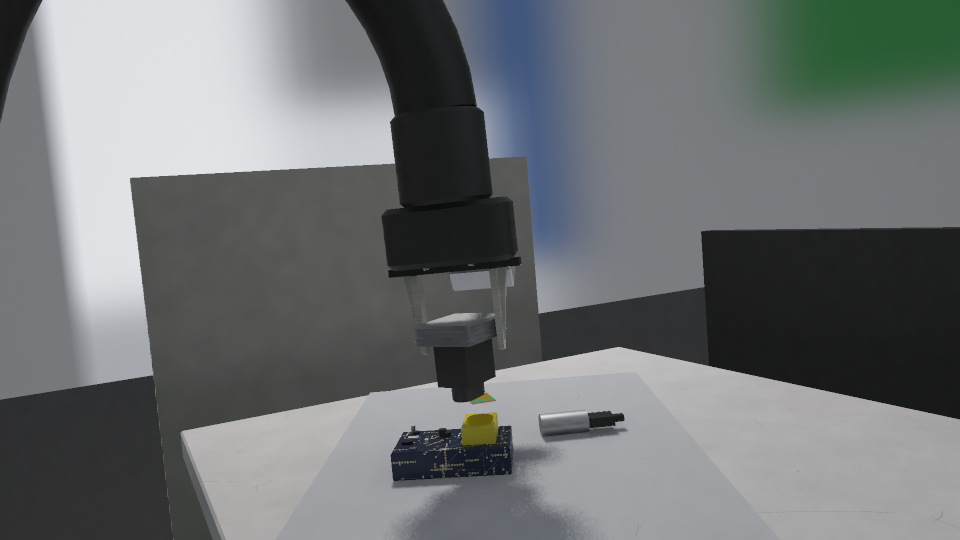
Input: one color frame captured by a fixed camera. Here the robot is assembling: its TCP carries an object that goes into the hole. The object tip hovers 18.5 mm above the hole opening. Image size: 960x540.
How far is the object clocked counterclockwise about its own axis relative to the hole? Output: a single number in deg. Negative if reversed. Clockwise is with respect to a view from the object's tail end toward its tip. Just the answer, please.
-30

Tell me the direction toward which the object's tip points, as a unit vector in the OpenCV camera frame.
[0.11, 0.99, 0.08]

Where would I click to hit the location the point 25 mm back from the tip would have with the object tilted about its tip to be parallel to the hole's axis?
(466, 365)

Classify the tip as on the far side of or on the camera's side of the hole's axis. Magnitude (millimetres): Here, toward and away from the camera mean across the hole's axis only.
Unclear from this view: somewhere between 8.0 mm to the camera's side and 4.0 mm to the far side. A closer look or another angle would help.

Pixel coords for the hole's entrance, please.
(479, 420)

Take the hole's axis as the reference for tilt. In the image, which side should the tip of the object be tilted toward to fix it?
Left

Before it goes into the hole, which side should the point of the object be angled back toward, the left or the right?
It should be angled back toward the left.

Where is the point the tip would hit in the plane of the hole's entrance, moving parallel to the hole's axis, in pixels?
(471, 420)

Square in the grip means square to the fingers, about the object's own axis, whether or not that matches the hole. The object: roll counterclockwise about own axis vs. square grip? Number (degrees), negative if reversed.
-23

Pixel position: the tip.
(469, 397)
